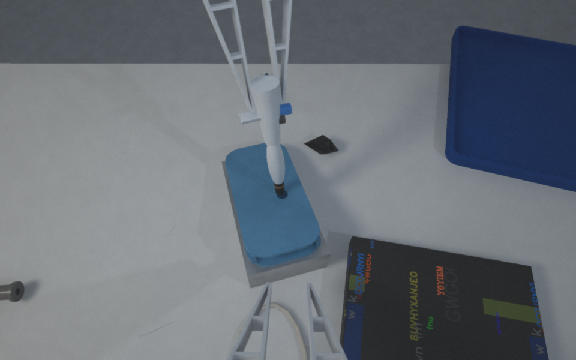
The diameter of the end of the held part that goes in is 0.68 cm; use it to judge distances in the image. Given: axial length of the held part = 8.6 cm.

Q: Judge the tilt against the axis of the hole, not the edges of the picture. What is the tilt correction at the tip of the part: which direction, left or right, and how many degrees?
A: Left, 2.1°
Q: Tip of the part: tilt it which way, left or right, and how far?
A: 2.1° to the left
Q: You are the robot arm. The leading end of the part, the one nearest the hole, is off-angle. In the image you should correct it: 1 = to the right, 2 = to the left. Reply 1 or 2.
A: 2
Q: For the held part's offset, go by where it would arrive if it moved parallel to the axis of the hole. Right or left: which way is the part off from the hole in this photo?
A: It's off to the left.
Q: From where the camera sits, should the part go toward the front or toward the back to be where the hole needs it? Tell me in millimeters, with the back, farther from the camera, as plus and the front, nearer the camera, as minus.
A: -1.9 mm
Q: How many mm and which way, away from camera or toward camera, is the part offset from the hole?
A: 1.9 mm away from the camera.
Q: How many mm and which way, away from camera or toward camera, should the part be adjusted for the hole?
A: 1.9 mm toward the camera.
